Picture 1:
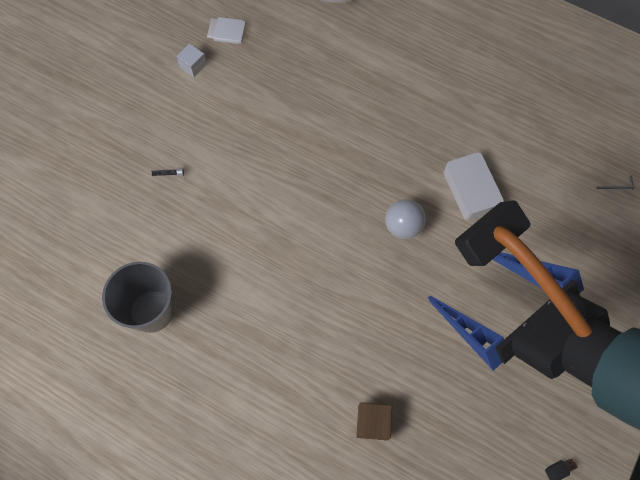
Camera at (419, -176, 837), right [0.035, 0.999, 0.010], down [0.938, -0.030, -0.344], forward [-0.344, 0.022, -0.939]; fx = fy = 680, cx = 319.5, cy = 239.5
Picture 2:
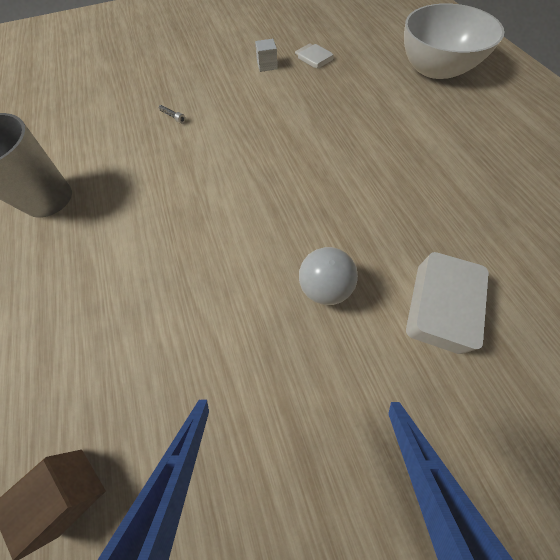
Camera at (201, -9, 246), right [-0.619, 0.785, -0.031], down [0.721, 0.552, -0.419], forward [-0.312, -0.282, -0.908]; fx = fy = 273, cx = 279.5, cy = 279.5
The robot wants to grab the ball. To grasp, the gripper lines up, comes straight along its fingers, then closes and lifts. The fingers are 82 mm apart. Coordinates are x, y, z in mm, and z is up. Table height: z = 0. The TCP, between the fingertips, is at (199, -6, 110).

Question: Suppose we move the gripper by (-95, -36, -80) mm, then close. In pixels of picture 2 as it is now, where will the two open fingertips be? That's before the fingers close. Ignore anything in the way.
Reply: (280, 282) and (376, 282)

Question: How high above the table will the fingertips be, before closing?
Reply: 30 mm

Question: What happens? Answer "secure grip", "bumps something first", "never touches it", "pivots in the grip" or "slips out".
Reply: secure grip
